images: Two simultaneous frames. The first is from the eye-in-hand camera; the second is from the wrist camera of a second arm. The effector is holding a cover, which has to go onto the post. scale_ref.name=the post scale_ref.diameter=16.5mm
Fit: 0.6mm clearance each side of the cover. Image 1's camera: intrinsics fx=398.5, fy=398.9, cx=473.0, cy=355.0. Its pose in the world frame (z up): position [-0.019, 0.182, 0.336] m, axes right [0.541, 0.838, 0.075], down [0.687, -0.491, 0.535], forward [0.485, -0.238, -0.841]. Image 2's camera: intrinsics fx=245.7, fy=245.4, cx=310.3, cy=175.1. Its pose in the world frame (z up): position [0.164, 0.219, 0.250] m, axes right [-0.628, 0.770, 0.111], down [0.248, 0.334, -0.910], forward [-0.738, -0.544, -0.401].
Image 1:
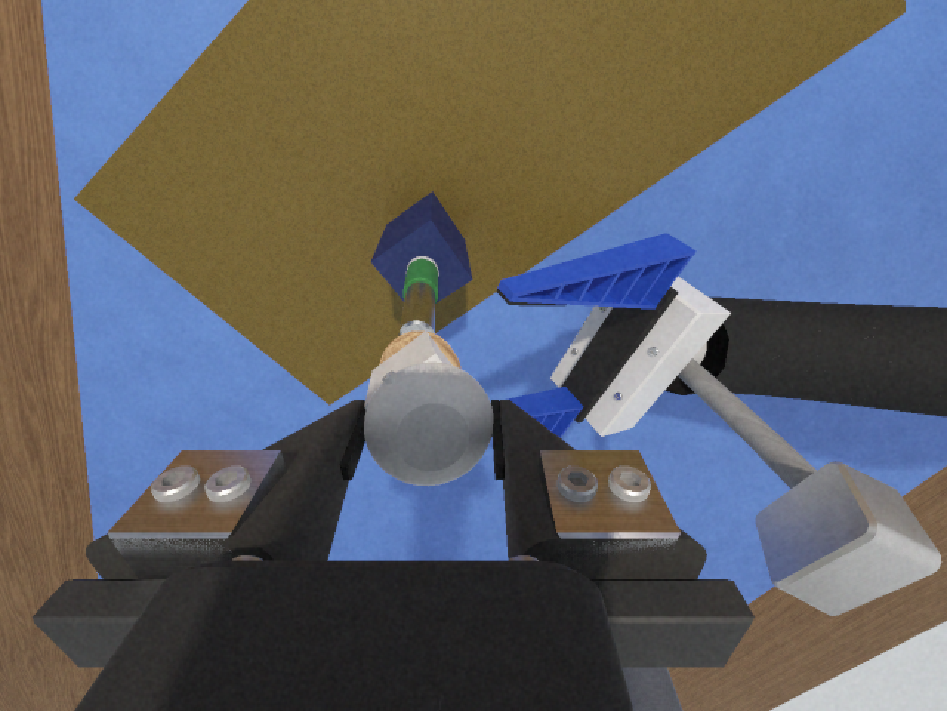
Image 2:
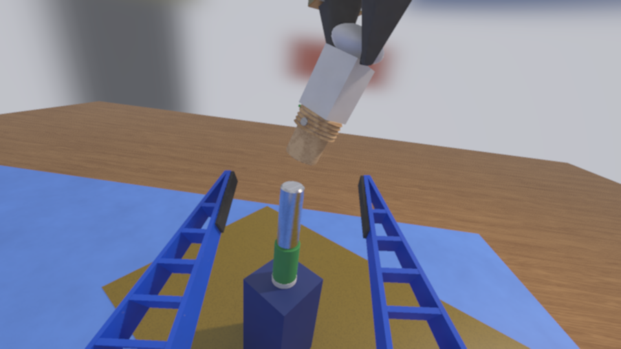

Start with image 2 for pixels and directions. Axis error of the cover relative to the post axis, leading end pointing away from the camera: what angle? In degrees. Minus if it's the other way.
1
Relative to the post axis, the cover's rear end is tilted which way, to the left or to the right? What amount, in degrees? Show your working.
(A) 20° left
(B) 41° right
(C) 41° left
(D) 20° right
Leading end at [301, 156]
50 mm back along its center line: [339, 81]
If it were straight, that would be at [309, 72]
The difference has a component of 30.0 px to the right
At about 1.76 px/mm, that's 30.0 / 1.76 = 17.0 mm
Its rear end leans asin(17.0 / 50) = 20° that way, so its leading end points to the left
Answer: D
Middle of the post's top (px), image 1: [416, 337]
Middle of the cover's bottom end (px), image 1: [416, 356]
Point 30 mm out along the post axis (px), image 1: [413, 375]
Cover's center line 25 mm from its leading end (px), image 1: [420, 373]
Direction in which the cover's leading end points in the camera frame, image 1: [-0.18, -0.23, 0.96]
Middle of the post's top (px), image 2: [292, 185]
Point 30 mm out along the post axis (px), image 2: [296, 143]
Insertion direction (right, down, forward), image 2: [-0.11, 0.91, 0.40]
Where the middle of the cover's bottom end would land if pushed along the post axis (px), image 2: [298, 186]
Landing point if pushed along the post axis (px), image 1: [418, 331]
